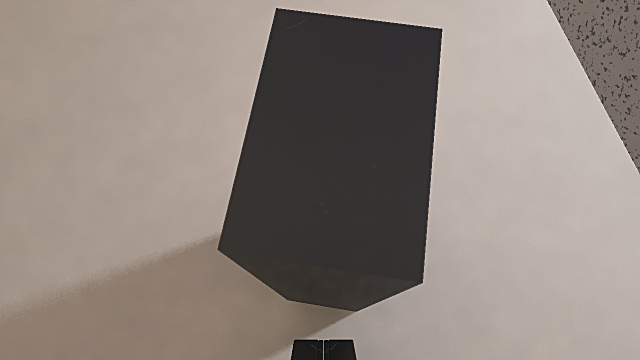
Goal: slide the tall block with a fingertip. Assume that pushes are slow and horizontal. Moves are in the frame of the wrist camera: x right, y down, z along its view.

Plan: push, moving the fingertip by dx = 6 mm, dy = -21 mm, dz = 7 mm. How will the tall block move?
It slides, and turns counterclockwise by about 10° (seen from above).

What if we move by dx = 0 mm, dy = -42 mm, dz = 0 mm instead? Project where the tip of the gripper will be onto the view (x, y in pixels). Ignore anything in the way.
(323, 242)

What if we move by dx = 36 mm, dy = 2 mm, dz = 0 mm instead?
(415, 356)

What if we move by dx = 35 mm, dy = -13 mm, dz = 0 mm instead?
(412, 318)

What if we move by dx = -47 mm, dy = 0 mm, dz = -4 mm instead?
(201, 355)

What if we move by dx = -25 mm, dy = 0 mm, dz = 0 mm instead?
(260, 351)

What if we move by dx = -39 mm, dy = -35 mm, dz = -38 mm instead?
(192, 286)

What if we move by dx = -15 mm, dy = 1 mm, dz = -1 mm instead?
(285, 354)
